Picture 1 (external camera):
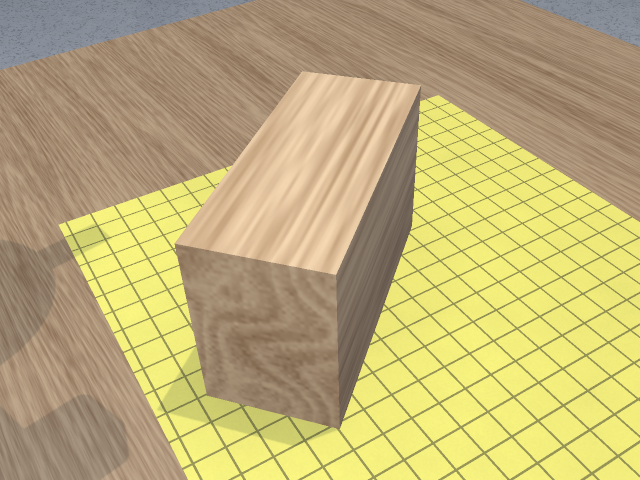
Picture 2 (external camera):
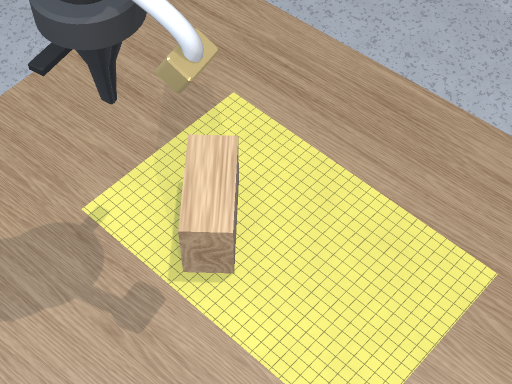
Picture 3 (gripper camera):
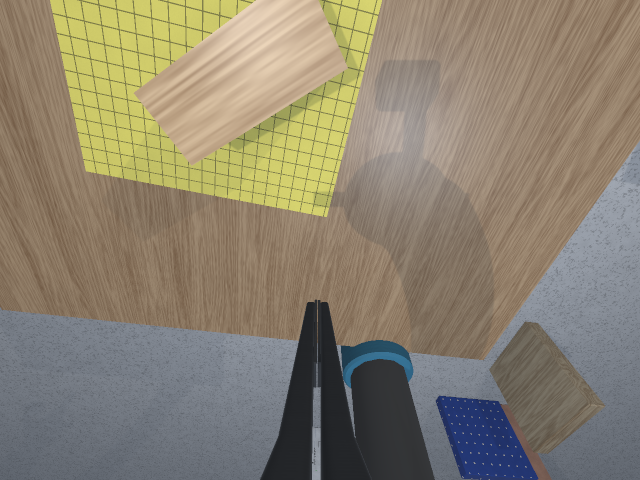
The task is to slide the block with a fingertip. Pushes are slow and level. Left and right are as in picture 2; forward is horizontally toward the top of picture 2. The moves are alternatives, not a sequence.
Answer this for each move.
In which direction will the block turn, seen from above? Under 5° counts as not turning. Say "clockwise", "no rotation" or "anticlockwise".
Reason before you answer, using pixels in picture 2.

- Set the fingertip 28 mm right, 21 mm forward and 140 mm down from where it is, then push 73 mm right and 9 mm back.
Center of mass: [210, 203]
Path: [163, 188] to [242, 196]
Looking along the push, its line passes 8 mm left of the center of mass.
Pushing on the left turns it clockwise.
Answer: clockwise

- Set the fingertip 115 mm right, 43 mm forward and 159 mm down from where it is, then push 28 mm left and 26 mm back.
Center of mass: [210, 203]
Path: [256, 182] to [227, 203]
Looking along the push, its line passes 2 mm left of the center of mass.
The fingertip meets that side 45° from head-on, so it slides along it, and the force ends up right of the center of mass.
That turns it counterclockwise.
Answer: anticlockwise

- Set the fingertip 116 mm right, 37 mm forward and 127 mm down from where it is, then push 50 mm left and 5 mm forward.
Center of mass: [210, 203]
Path: [258, 166] to [204, 162]
Looking along the push, its line passes 34 mm right of the center of mass.
Pushing on the right turns it counterclockwise.
Answer: anticlockwise
